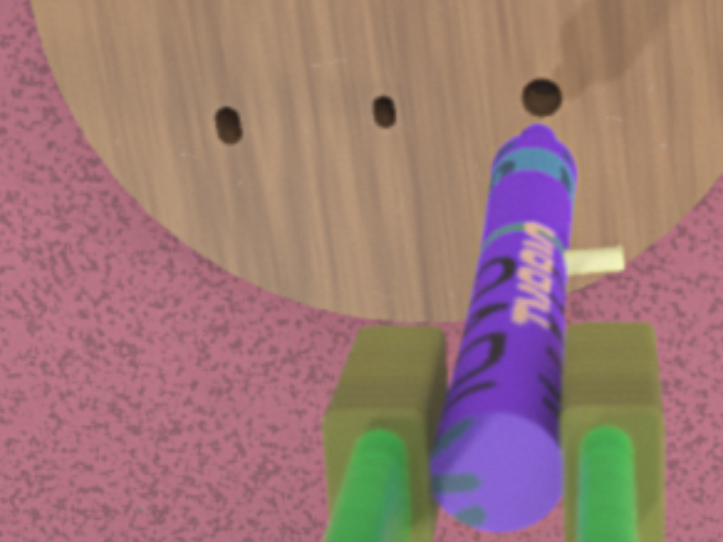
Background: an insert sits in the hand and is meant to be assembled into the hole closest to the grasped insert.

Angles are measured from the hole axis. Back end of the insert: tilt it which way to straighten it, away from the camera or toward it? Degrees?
Toward the camera, 2°
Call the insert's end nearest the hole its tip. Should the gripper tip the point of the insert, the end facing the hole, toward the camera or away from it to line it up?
Away from it
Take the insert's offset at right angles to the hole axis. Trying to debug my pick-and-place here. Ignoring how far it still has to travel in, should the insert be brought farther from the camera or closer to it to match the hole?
Closer
